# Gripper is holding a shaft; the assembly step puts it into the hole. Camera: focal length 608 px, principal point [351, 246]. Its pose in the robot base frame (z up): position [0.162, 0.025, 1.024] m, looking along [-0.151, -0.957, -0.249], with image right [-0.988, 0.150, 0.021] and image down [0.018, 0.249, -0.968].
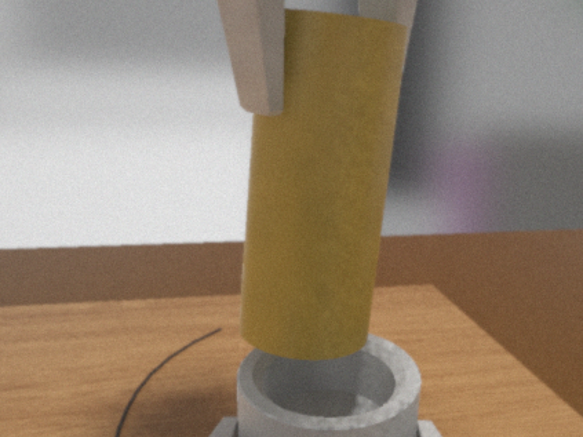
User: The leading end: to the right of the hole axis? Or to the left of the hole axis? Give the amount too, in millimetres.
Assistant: 6 mm left
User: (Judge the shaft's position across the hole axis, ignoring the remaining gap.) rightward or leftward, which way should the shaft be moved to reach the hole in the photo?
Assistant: rightward
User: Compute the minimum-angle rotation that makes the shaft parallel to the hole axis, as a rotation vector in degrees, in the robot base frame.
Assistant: [-4, 5, -1]
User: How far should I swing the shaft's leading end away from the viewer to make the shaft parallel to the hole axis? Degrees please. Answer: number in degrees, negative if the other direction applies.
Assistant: 4.2
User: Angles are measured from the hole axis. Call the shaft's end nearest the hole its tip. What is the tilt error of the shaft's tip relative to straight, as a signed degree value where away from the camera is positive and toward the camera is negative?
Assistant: -4.2°
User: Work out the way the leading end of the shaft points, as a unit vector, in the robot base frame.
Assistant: [0.08, -0.04, -1.00]
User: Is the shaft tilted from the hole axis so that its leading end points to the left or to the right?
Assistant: Left
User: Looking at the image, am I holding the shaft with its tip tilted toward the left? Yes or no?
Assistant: Yes
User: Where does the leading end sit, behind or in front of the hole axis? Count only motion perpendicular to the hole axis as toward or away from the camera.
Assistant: Behind
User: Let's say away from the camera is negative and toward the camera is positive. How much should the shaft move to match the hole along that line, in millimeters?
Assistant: +6 mm
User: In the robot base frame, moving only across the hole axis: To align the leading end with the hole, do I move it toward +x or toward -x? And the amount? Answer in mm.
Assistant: 5 mm -x
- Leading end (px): [303, 330]
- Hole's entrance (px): [329, 370]
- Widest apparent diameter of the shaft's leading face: 129 px
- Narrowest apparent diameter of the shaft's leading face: 53 px
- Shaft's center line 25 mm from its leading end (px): [314, 218]
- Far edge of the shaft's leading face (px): [305, 305]
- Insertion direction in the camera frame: [-0.04, 0.94, 0.35]
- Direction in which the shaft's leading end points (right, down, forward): [-0.11, 0.95, 0.28]
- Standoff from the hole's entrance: 6 mm
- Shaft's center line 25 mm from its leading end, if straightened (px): [305, 220]
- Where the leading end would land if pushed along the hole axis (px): [303, 355]
